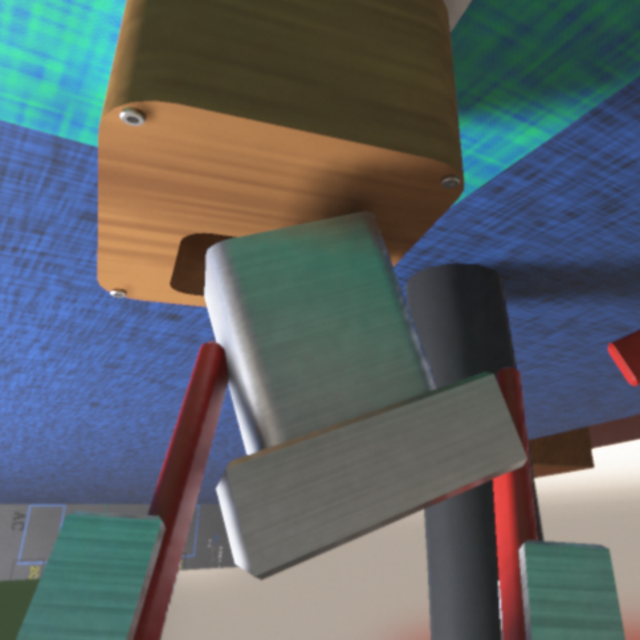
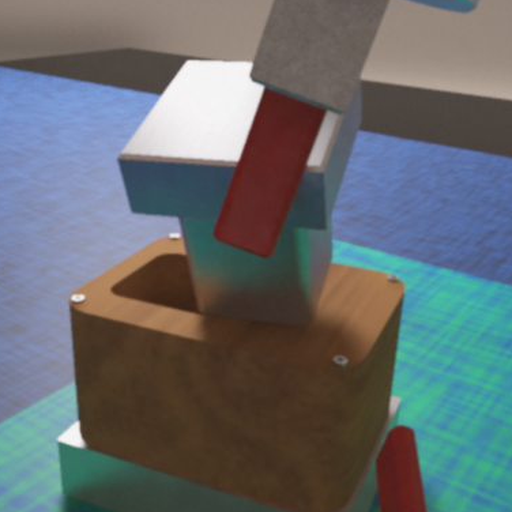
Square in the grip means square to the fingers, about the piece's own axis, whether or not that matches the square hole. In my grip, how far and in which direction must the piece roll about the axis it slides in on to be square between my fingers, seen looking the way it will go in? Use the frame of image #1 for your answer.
13° counterclockwise
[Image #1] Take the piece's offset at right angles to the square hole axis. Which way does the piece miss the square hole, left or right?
right
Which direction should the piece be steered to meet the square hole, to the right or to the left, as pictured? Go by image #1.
It should be steered to the left.
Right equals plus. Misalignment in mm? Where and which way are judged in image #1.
7.7 mm
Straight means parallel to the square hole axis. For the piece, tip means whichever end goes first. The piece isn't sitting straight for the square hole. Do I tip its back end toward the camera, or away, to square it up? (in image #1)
Toward
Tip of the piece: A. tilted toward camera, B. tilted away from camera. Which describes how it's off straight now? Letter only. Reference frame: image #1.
A
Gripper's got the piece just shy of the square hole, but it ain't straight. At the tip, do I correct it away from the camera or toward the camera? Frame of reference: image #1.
Away
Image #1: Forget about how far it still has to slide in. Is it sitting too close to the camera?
Yes
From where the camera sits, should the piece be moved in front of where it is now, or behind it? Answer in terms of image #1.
behind
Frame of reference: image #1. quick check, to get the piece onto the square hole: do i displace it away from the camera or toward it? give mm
away from the camera, 27.6 mm
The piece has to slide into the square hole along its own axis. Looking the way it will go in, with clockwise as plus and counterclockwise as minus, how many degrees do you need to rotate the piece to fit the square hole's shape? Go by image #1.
+7°
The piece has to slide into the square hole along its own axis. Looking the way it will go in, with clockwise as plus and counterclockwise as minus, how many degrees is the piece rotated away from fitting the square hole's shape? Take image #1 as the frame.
-7°
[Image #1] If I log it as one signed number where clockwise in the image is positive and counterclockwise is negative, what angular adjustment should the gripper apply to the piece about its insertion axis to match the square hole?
7°
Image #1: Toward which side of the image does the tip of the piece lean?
Left
